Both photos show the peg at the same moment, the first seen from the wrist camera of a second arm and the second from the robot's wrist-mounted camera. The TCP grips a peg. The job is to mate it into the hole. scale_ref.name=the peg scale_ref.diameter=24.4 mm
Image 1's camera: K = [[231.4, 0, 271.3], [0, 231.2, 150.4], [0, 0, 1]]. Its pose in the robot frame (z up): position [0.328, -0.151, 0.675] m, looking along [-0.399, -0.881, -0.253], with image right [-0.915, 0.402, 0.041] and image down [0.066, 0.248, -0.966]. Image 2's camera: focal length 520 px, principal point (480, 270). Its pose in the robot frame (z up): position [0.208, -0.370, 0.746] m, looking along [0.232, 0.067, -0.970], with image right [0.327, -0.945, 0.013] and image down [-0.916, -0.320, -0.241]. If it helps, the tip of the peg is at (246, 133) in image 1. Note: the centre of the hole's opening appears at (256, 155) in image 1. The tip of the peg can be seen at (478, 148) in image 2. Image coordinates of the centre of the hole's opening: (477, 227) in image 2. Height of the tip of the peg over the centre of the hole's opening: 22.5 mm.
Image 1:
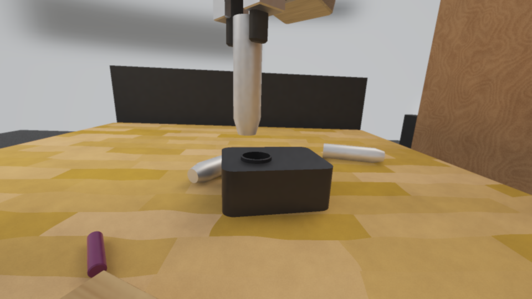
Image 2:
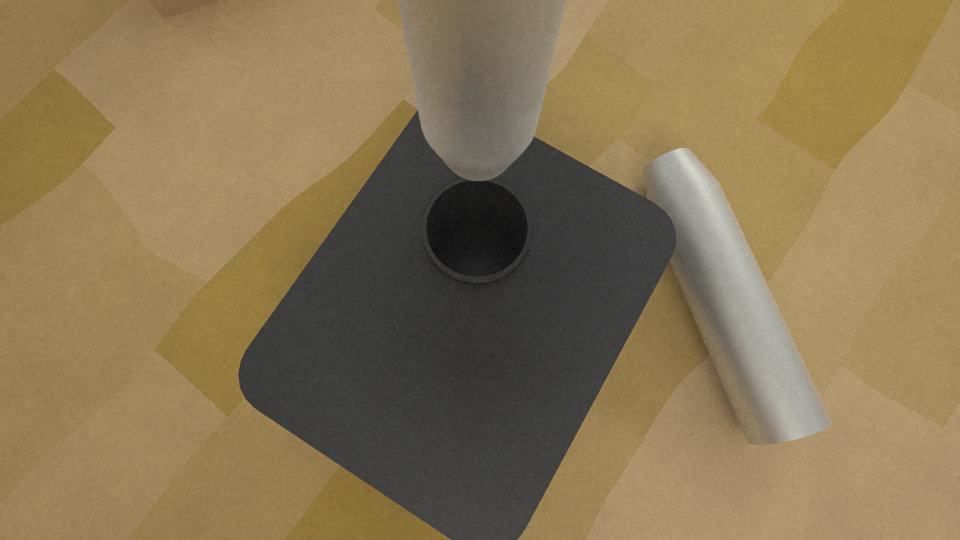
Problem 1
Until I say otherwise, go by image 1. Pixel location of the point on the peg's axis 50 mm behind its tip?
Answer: (247, 77)
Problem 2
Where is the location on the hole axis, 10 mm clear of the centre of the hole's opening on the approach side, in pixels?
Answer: (256, 145)
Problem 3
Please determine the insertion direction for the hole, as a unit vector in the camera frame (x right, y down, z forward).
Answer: [-0.04, 0.97, 0.25]
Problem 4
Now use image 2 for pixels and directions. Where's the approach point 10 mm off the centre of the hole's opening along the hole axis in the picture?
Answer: (477, 214)
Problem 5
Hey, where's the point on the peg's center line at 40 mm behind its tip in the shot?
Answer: (481, 29)
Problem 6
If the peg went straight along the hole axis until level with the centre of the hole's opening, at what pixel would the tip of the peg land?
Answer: (477, 186)
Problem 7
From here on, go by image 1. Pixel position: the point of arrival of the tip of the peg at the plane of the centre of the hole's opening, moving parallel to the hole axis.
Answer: (246, 157)
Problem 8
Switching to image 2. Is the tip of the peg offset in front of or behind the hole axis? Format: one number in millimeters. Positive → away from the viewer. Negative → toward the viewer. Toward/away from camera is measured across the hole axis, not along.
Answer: 11.8
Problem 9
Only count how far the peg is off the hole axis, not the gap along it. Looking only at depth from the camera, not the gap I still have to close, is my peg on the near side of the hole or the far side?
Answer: It's on the far side.
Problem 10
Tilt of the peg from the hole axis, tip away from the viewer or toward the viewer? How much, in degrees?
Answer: 0°
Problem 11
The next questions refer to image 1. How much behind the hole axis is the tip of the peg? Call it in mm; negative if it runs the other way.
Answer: -7.2
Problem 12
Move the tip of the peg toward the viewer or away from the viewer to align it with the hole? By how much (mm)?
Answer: away, 7.2 mm
